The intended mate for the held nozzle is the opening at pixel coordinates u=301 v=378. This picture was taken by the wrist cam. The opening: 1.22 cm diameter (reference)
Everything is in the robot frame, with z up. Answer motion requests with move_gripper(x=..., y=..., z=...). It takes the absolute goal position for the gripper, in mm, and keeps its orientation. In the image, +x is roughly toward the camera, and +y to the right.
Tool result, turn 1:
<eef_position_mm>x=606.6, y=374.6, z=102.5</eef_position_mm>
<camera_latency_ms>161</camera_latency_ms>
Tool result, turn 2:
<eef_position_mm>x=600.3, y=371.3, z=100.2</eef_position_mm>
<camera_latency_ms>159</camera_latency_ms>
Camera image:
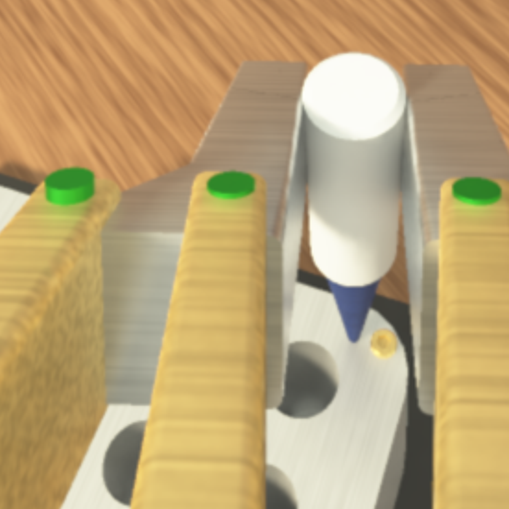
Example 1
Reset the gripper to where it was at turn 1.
move_gripper(x=606.6, y=374.6, z=102.5)

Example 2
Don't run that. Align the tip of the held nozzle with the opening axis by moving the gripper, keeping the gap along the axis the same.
move_gripper(x=606.3, y=362.3, z=100.2)
